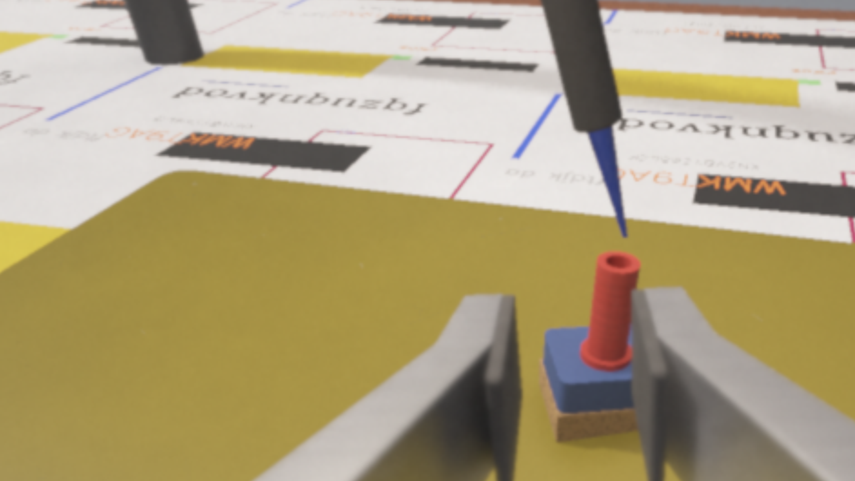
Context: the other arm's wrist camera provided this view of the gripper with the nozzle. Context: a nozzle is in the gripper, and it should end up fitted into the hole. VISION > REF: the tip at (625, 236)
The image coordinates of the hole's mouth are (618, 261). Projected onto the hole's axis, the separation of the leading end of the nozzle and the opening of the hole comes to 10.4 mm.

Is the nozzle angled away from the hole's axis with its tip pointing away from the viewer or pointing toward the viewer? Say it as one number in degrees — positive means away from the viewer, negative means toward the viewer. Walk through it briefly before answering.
If it were straight, the nozzle would be seen about 64° from end-on
It's seen about 70° from end-on
Its tail end leans 70 - 64 = 6° away from the viewer, so its tip points toward the viewer
Final answer: -6
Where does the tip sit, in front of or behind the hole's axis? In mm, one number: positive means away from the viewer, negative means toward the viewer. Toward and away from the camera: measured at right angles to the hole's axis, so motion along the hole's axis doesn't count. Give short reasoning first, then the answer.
Tip at (625, 236), hole at (618, 261)
Gap along the axis ≈ 10.4 mm
Pushed straight in, it lands at (620, 268)
Its miss has a component of 6.8 px toward the viewer
Scale that way ≈ 1.61 px/mm
Offset = 6.8 / 1.61 = 4.2 mm
Final answer: -4.2
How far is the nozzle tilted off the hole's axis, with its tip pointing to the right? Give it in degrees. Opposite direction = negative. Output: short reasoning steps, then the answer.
Tip at (625, 236)
50 mm back along its center line: (581, 52)
If it were straight, that would be at (651, 49)
The difference has a component of 69.8 px to the left
At about 4.02 px/mm, that's 69.8 / 4.02 = 17.4 mm
Its tail end leans asin(17.4 / 50) = 20° that way, so its tip points to the right
Final answer: 20
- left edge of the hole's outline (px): (605, 260)
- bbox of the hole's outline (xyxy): [605, 255, 632, 268]
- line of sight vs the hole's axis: 62°
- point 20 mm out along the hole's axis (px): (627, 198)
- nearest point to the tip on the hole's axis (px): (623, 230)
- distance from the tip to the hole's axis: 4.3 mm
